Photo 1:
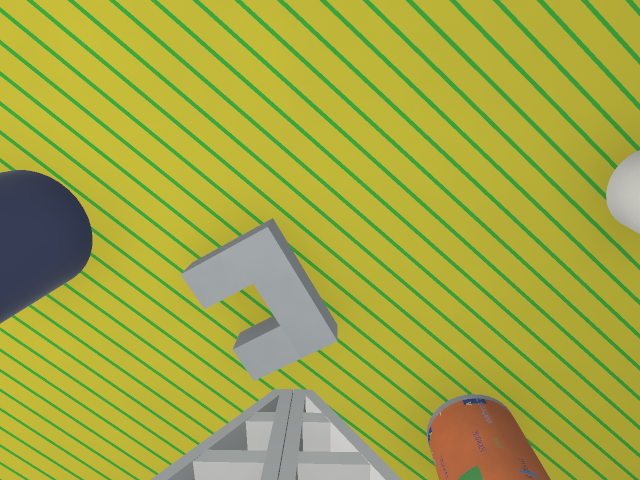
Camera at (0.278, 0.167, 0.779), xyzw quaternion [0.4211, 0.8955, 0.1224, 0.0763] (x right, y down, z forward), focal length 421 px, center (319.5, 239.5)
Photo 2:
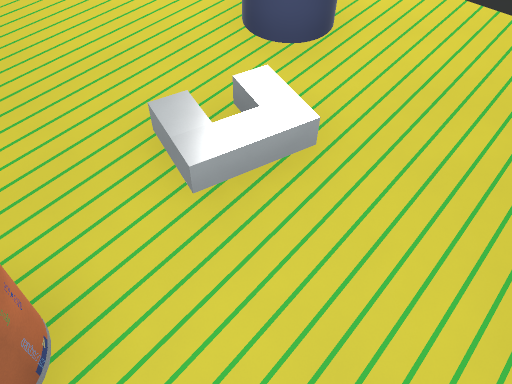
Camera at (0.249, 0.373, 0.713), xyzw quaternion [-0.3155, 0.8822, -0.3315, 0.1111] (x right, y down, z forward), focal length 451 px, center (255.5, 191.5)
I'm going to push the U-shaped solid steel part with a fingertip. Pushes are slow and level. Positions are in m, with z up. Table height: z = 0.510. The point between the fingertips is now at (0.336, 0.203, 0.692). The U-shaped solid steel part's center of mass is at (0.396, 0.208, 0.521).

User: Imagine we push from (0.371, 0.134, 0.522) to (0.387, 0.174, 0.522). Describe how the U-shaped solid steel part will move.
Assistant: It slides along with almost no turn.
